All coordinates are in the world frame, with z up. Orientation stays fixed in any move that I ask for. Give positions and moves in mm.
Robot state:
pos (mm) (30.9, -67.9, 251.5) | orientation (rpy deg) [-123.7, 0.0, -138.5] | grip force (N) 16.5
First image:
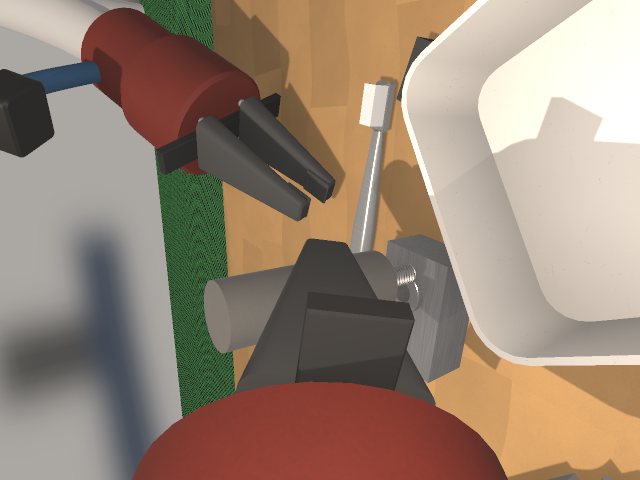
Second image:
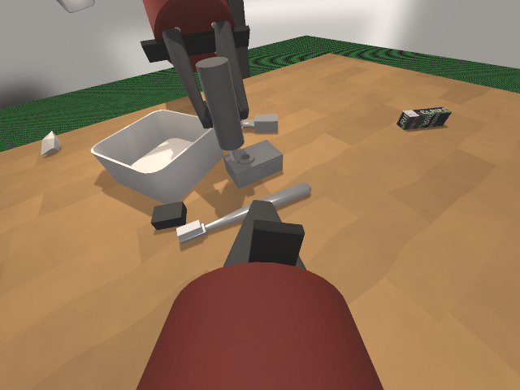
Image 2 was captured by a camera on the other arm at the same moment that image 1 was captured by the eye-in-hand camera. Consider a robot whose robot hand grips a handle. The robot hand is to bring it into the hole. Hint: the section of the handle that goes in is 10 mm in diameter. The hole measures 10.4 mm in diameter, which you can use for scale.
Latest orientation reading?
[-123.7, 0.0, -138.5]
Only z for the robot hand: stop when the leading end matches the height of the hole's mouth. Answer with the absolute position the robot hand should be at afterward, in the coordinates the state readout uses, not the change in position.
(30.9, -67.9, 251.2)
